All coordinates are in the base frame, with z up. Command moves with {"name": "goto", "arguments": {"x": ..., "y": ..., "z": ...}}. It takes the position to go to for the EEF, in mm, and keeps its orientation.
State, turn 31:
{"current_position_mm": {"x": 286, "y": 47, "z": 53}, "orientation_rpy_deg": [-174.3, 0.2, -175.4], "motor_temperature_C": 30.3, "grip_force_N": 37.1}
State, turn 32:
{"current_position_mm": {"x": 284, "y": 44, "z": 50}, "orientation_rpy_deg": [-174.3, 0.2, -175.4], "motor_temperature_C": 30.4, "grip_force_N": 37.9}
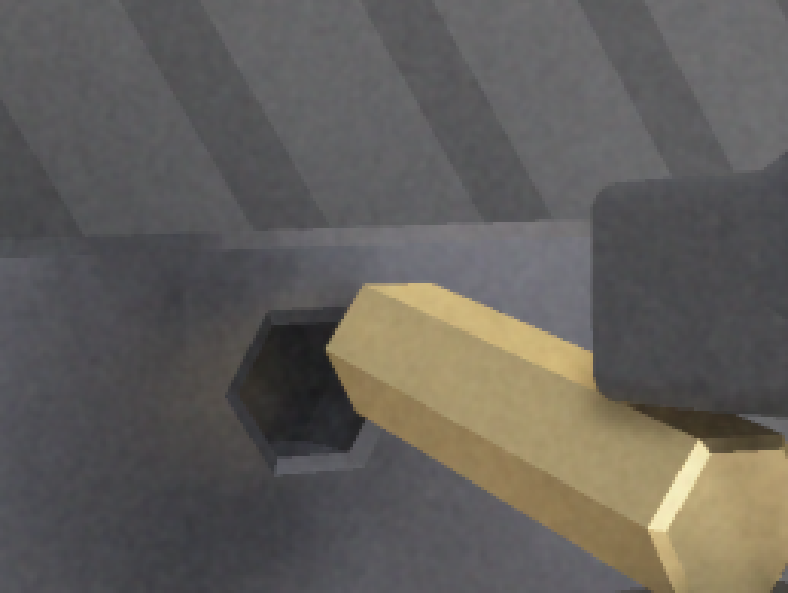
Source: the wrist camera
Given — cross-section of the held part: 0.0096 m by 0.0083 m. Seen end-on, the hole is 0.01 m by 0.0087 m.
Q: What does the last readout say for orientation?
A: [-174.3, 0.2, -175.4]
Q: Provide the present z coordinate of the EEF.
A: 50
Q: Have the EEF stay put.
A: {"name": "goto", "arguments": {"x": 284, "y": 44, "z": 50}}
